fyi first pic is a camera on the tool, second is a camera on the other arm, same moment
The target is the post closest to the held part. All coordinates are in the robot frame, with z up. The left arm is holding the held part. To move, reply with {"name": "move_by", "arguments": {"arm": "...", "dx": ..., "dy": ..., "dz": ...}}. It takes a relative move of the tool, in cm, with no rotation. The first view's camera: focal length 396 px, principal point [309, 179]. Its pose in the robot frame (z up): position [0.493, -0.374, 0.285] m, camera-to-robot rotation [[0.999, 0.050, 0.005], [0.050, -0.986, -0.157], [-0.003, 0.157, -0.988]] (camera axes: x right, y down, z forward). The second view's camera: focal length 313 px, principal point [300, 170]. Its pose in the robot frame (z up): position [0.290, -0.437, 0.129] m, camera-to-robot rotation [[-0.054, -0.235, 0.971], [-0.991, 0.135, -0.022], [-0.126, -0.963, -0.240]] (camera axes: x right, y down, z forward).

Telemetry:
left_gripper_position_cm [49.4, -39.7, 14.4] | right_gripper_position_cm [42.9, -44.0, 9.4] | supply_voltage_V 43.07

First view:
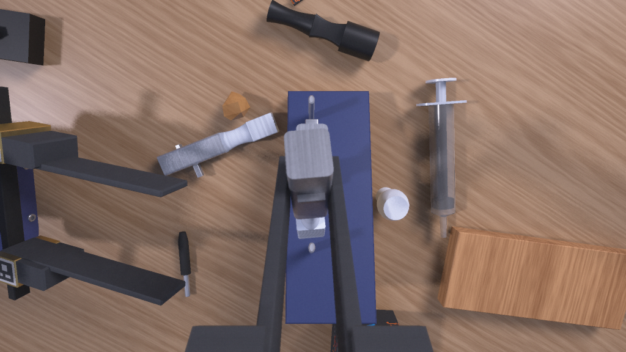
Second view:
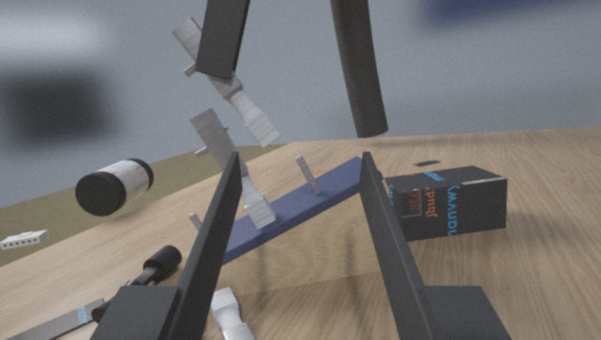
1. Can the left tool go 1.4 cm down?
{"name": "move_by", "arguments": {"arm": "left", "dx": 0.0, "dy": 0.0, "dz": -1.4}}
